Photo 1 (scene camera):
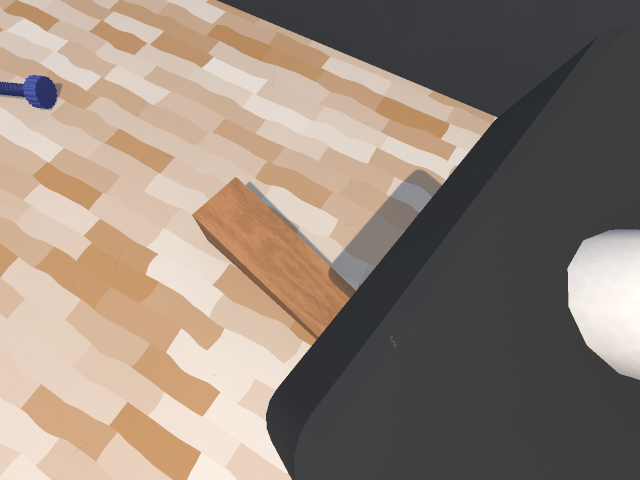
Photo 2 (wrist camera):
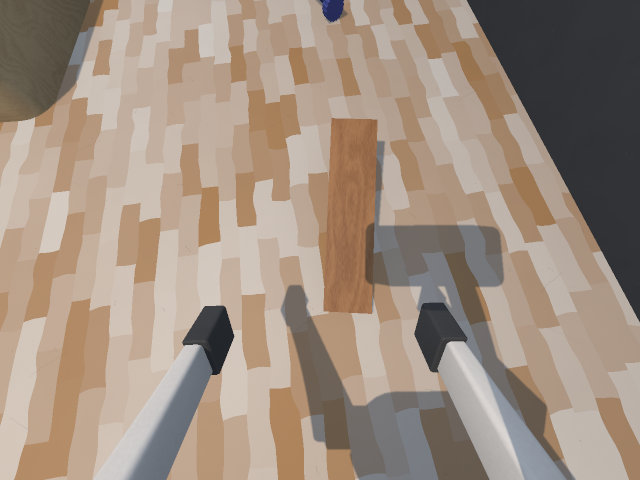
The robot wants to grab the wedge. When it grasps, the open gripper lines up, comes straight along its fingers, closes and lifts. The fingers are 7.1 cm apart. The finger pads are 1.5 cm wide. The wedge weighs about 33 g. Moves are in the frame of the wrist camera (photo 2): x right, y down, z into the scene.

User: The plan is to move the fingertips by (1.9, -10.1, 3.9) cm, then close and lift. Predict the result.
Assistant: The fingers miss it, and close on air.

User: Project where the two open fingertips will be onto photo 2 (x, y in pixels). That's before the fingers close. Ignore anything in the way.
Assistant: (292, 114) and (421, 111)
